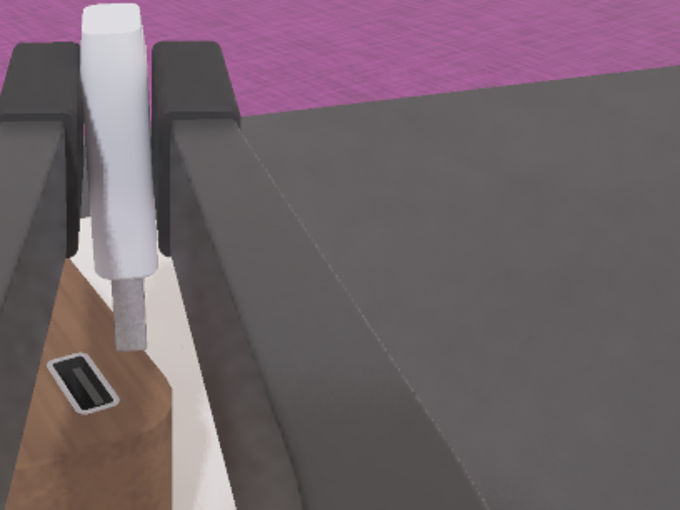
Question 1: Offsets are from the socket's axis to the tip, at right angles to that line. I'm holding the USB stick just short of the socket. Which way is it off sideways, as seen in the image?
Right.
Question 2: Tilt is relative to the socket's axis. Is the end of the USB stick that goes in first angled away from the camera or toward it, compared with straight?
away
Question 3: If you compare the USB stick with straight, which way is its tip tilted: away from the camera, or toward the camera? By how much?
Away from the camera, 2.0 degrees
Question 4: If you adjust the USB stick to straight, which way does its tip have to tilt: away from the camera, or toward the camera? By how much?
Toward the camera, 2.0 degrees
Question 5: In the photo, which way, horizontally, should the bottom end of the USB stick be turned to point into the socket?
Left
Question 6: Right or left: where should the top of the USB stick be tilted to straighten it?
right
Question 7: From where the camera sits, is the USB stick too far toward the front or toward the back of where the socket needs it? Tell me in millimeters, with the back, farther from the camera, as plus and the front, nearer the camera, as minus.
-3.1 mm
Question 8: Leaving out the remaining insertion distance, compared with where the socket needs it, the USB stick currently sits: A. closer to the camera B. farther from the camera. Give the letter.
A
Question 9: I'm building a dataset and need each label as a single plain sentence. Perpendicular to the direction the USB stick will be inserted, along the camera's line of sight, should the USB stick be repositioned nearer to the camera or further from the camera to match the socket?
It should be repositioned further from the camera.
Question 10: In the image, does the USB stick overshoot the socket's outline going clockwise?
Yes.
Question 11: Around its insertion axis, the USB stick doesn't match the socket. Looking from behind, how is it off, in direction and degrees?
Clockwise by 24.1°
